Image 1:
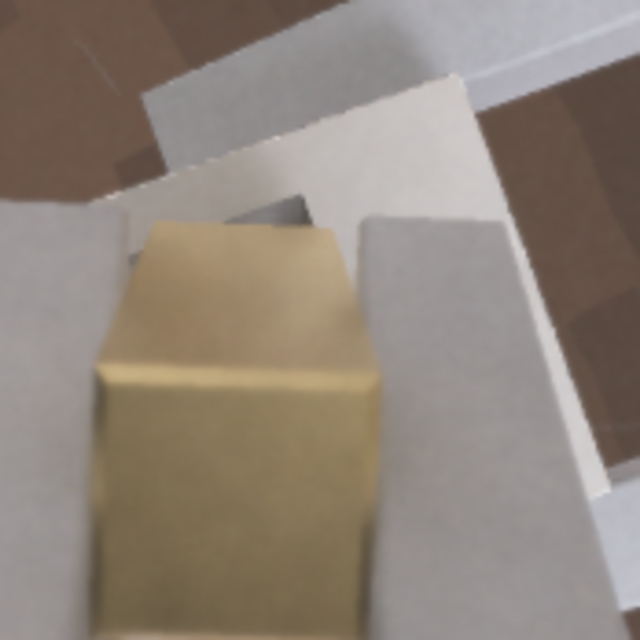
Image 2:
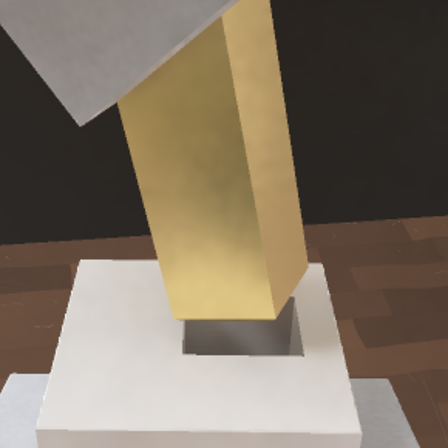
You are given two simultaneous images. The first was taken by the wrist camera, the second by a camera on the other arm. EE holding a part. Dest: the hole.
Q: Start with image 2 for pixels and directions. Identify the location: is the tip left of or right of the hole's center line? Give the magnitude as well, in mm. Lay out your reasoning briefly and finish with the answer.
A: Tip at (243, 297), hole at (241, 324)
Gap along the axis ≈ 2.9 mm
Pushed straight in, it lands at (242, 323)
Its miss has a component of 0.6 px right
Scale that way ≈ 9.92 px/mm
Offset = 0.6 / 9.92 = 0.1 mm
So: 0.1 mm right

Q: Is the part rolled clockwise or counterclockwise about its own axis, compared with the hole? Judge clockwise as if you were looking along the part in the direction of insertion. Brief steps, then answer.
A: Across its tip, its midline runs from (200, 297) to (288, 297)
Matched to the hole, that would run from (196, 306) to (290, 288)
So it's rolled about 22° clockwise
So: Clockwise

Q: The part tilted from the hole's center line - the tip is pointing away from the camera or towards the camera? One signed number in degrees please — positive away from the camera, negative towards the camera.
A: -3

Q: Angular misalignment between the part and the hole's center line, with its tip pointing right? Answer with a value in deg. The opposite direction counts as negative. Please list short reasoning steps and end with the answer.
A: Tip at (243, 297)
20 mm back along its center line: (200, 84)
If it were straight, that would be at (253, 82)
The difference has a component of 53.6 px left
At about 11.91 px/mm, that's 53.6 / 11.91 = 4.5 mm
Its back end leans asin(4.5 / 20) = 13° that way, so its tip points right
So: +13
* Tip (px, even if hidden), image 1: (240, 310)
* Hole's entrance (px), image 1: (245, 314)
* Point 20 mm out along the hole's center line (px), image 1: (235, 287)
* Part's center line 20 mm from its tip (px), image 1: (238, 374)
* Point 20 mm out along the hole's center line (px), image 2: (251, 119)
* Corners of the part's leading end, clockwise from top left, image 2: (217, 276), (302, 274), (272, 321), (181, 320)
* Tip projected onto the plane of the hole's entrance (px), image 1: (241, 313)
